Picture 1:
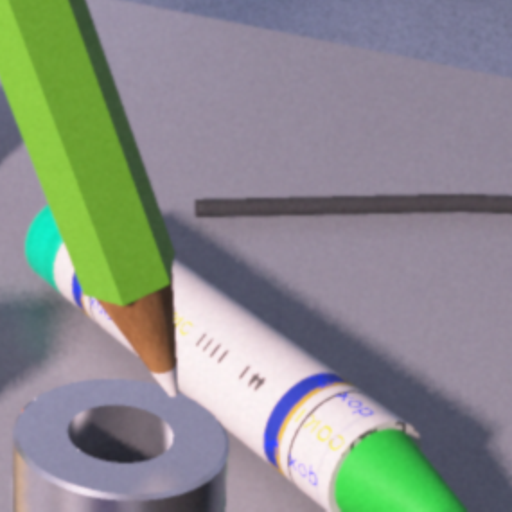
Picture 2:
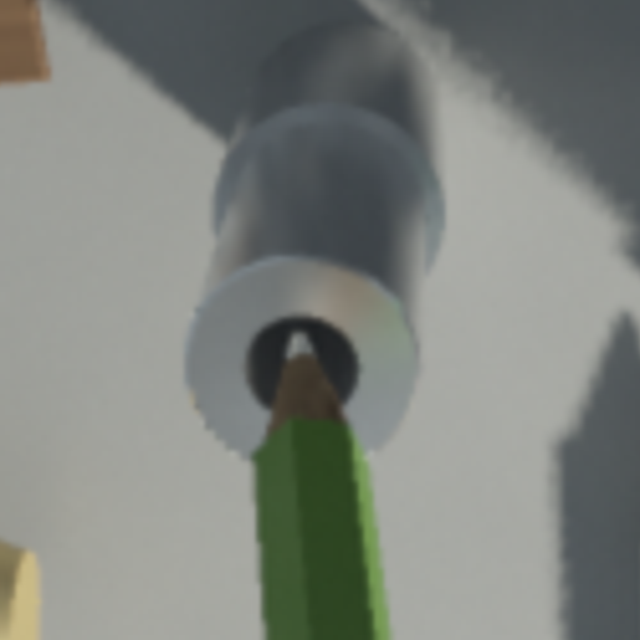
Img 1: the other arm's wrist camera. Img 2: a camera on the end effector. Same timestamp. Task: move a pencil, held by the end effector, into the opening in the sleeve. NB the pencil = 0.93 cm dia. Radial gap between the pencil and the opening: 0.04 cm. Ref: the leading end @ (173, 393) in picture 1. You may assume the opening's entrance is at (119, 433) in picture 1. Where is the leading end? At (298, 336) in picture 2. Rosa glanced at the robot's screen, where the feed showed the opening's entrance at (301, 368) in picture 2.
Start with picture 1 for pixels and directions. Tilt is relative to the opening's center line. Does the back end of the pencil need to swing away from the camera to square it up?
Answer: Yes
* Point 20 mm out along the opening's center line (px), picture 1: (125, 248)
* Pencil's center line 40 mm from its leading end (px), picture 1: (42, 39)
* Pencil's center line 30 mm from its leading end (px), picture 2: (325, 608)
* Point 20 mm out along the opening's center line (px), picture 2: (284, 470)
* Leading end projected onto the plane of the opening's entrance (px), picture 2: (302, 315)
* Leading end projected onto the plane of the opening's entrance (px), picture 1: (171, 435)
